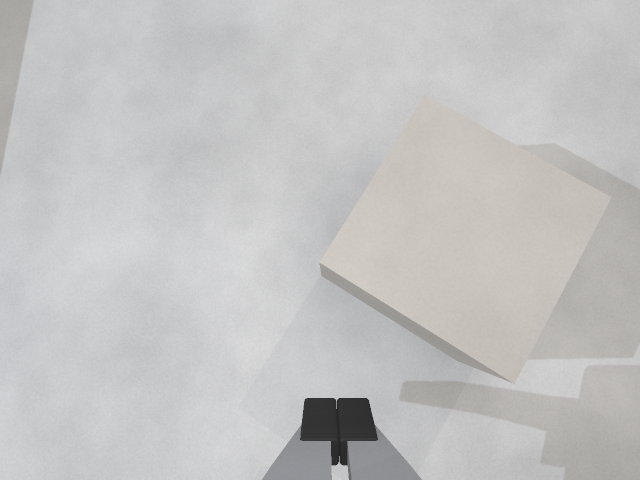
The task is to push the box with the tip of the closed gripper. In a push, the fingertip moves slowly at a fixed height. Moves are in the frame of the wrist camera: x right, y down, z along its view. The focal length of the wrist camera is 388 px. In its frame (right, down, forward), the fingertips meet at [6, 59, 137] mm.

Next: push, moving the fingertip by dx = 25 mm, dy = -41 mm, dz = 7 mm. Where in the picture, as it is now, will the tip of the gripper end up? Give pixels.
[403, 289]

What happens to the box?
It slides along with almost no turn.
